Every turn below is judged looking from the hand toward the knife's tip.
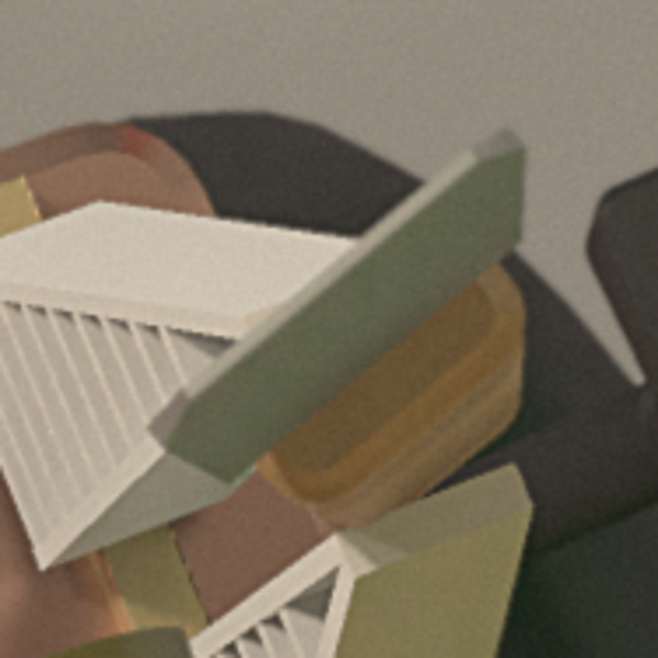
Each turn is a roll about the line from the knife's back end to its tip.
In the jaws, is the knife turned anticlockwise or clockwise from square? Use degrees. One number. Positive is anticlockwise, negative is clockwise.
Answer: -16.3
